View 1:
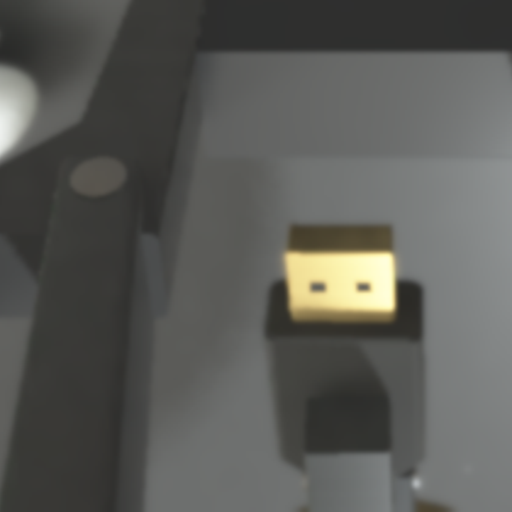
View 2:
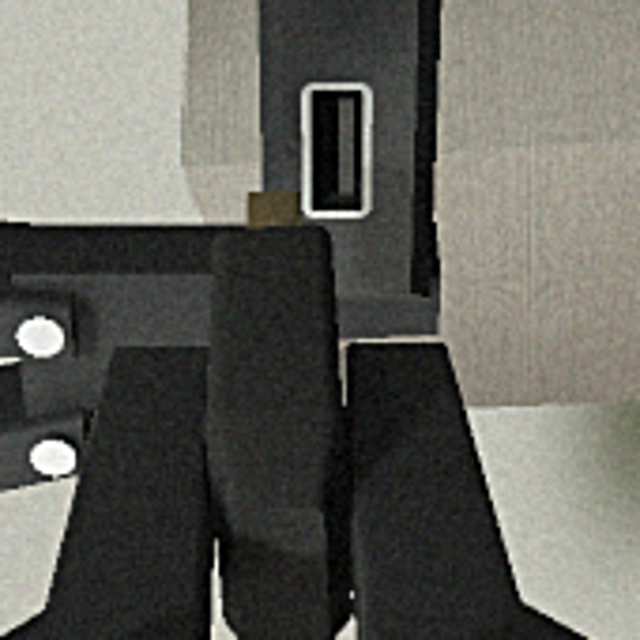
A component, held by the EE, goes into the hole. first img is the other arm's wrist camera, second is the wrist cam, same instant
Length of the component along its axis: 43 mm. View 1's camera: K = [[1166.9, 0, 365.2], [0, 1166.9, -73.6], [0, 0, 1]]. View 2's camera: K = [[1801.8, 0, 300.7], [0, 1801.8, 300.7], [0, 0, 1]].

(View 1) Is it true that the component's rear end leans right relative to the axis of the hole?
Yes
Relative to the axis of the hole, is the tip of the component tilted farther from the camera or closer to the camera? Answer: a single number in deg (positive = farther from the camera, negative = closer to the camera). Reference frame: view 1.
-2
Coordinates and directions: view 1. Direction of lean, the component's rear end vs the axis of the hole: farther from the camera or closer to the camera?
Farther
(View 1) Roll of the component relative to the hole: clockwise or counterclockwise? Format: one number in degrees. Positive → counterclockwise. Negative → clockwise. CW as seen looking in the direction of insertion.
2
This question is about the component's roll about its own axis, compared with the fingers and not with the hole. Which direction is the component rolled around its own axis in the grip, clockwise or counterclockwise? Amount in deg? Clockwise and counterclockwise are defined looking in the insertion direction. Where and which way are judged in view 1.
2 degrees counterclockwise
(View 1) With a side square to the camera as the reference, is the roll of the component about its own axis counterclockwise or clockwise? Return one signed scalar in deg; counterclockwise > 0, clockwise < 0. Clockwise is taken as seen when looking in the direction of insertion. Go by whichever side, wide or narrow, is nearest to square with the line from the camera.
6
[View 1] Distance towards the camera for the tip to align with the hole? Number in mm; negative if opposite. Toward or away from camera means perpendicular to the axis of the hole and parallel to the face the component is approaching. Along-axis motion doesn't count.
-5.1
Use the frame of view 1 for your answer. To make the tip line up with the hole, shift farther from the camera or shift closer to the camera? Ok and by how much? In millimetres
5.1 mm farther
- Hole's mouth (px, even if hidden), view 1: (367, 128)
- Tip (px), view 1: (339, 237)
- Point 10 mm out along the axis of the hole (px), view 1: (367, 193)
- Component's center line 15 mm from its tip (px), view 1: (345, 323)
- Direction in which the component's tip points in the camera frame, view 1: [-0.03, -0.84, -0.55]
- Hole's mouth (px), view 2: (336, 151)
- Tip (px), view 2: (277, 251)
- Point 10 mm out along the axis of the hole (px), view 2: (337, 208)
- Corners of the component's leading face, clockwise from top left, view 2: (246, 190), (300, 187), (307, 310), (255, 313)
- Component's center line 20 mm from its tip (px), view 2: (279, 384)
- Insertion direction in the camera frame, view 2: [0.01, -0.55, 0.83]
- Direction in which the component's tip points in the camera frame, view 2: [-0.02, -0.52, 0.85]
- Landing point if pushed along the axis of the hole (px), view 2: (279, 182)
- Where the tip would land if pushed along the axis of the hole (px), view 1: (338, 160)
